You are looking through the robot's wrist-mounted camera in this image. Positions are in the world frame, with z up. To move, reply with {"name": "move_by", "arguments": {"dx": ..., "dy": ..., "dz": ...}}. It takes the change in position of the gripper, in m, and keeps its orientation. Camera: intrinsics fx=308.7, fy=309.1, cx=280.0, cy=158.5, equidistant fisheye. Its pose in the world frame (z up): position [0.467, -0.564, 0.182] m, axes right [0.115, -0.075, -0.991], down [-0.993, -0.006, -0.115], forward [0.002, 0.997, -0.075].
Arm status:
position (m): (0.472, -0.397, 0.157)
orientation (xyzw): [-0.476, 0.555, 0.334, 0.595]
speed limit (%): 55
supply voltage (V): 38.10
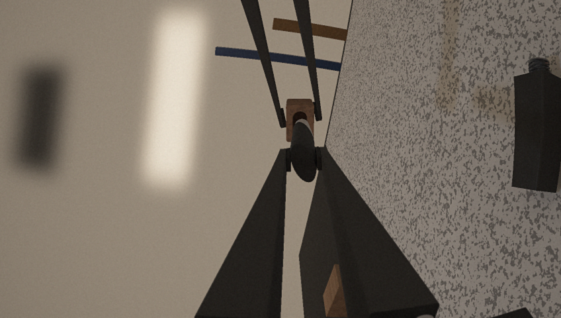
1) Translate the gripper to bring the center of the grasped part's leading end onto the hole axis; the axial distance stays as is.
{"name": "move_by", "arguments": {"dx": -0.001, "dy": 0.001, "dz": 0.002}}
